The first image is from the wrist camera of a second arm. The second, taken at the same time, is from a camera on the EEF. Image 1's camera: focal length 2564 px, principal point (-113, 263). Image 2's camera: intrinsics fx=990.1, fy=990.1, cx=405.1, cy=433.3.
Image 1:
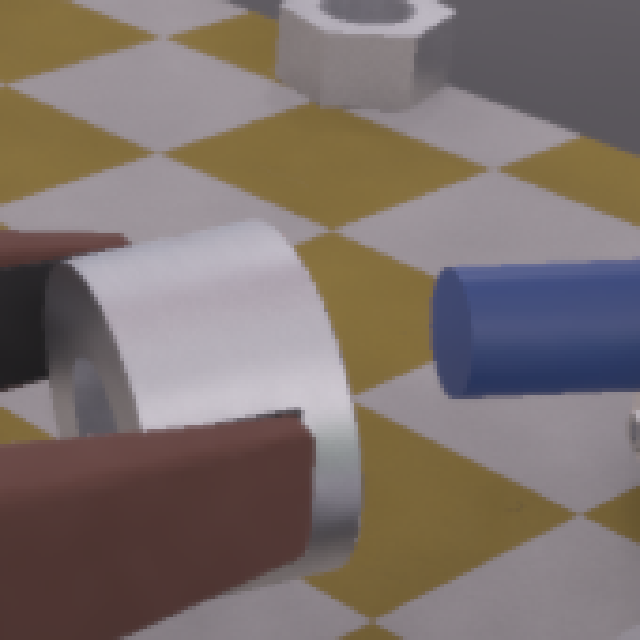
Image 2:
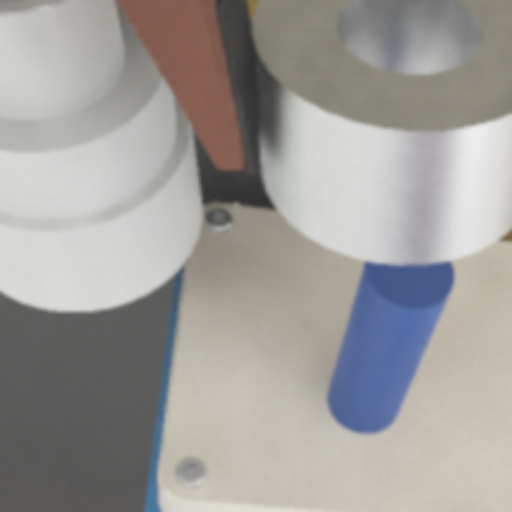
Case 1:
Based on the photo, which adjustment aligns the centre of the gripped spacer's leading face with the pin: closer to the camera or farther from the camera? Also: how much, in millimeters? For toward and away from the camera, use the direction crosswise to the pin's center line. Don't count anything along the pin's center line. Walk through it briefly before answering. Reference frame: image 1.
Image 1: leading end at (292, 393), pin at (450, 333)
Image 2: leading end at (398, 166), pin at (410, 269)
Let g be the gap along the axis, d the offset away from image 1's camera, and s the offset downward in image 1
s ≈ 5.4 mm
In image 1 it looks 15.8 mm out along the axis: 0.95 g + 0.31 d = 15.8
In image 2 it looks -6.0 mm across the axis (right is positive): 0.72 d - 0.7 s = -6.0
Solving: g = 17.6 mm, d = -3.1 mm
Answer: 3.1 mm farther

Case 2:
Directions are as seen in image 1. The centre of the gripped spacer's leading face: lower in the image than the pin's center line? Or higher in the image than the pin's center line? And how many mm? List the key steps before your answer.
Leading end at (292, 393), pin at (450, 333)
Gap along the axis ≈ 17.6 mm
Pushed straight on, it lands at (463, 385)
Its miss has a component of 53.4 px down in the image
Scale that way ≈ 9.86 px/mm
Offset = 53.4 / 9.86 = 5.4 mm
Answer: 5.4 mm lower

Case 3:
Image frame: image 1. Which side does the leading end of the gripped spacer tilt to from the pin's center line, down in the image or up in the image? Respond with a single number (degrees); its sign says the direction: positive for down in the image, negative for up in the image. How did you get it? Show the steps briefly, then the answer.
Leading end at (292, 393)
10 mm back along its center line: (198, 415)
If it were straight, that would be at (194, 398)
The difference has a component of 17.1 px down in the image
At about 10.04 px/mm, that's 17.1 / 10.04 = 1.7 mm
Its tail end leans asin(1.7 / 10) = 10° that way, so its leading end points up in the image
Answer: -10

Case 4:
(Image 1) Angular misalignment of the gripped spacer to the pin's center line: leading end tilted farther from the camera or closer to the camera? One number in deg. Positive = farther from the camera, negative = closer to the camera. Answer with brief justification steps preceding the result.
Leading end at (292, 393)
10 mm back along its center line: (198, 415)
If it were straight, that would be at (194, 398)
The difference has a component of 1.3 px closer to the camera
At about 2.14 px/mm, that's 1.3 / 2.14 = 0.6 mm
Its tail end leans asin(0.6 / 10) = 3° that way, so its leading end points farther from the camera
Answer: +3
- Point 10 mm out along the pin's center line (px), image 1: (355, 337)
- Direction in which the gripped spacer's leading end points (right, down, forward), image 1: [0.96, -0.21, 0.16]
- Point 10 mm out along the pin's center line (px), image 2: (425, 227)
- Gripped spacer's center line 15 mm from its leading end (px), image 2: (406, 68)
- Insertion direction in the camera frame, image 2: [-0.20, 0.44, 0.87]
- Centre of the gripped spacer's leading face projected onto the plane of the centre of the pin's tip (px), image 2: (375, 247)

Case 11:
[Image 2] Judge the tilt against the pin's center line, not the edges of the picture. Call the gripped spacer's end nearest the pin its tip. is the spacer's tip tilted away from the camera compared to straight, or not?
no

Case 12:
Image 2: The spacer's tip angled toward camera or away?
toward
